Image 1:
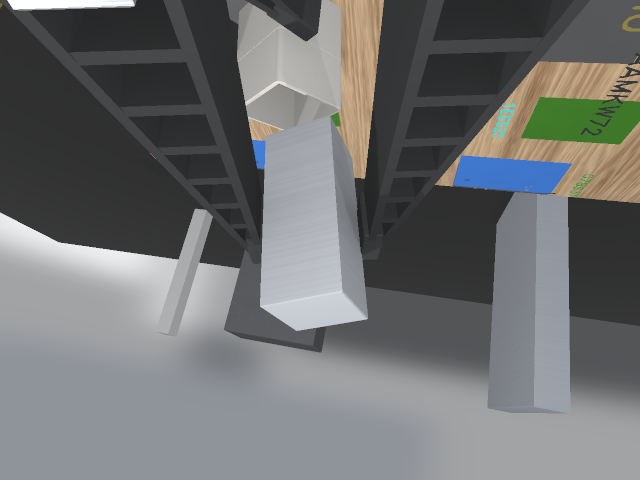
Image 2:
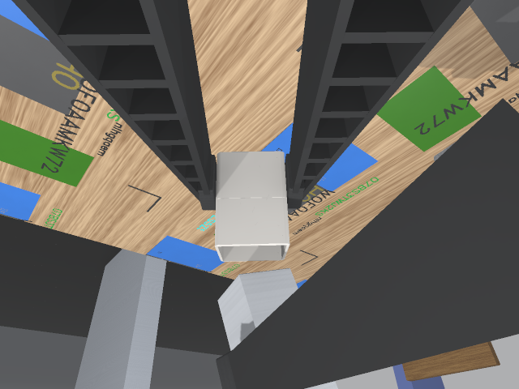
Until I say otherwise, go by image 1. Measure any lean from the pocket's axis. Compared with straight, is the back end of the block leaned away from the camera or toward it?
Toward the camera

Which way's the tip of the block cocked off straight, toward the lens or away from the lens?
Away

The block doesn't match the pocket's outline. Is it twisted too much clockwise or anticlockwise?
clockwise

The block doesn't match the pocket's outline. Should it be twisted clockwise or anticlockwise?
anticlockwise

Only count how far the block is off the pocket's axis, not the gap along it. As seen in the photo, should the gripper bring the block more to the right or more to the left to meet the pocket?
It should bring it more to the left.

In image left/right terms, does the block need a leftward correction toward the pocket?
Yes

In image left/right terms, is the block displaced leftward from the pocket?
No

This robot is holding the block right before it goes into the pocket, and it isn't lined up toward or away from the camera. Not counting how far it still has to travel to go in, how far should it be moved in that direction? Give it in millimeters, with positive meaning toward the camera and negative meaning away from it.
+7.3 mm

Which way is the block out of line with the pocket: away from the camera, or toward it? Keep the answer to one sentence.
It is out of line away from the camera.

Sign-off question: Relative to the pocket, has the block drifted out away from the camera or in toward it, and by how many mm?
Out away from the camera, 7.3 mm

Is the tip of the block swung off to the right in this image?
No.

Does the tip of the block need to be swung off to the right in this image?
Yes.

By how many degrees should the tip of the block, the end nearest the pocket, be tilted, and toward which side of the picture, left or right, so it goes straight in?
2° to the right

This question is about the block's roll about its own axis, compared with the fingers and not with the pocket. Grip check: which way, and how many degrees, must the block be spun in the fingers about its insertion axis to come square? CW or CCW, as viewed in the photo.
CW 21°
